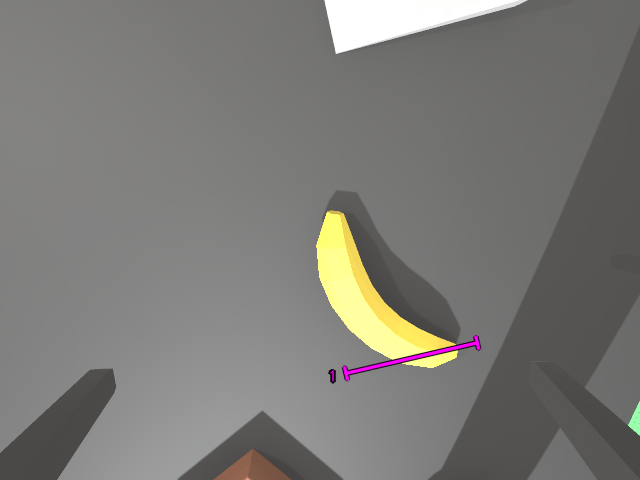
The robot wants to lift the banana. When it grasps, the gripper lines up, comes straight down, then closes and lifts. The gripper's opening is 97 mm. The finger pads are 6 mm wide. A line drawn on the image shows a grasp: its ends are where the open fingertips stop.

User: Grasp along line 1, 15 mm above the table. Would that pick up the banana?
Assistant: No

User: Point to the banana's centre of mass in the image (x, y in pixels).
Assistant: (374, 309)
